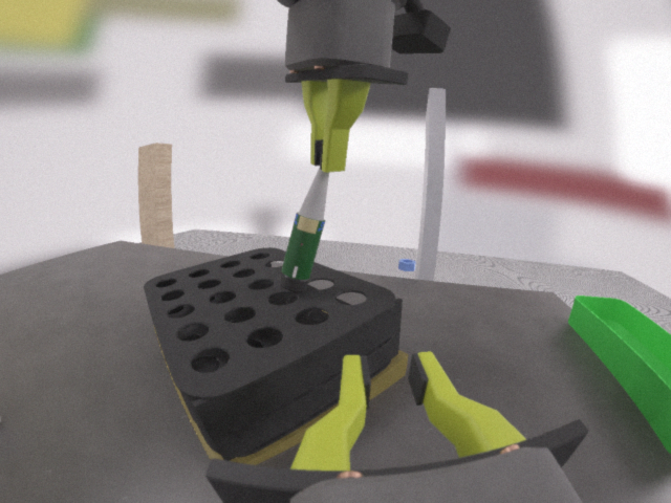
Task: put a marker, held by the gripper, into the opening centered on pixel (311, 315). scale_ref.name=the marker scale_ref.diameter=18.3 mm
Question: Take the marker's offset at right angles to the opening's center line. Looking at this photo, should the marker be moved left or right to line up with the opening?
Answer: It should be moved right.
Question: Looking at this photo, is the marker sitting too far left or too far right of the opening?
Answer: It's sitting too far left.
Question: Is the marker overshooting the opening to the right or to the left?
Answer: left
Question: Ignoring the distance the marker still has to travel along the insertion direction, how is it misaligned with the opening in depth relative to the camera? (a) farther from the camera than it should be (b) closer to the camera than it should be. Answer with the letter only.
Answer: a
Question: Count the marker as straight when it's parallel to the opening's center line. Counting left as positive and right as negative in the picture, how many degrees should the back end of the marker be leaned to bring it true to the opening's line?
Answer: 19°
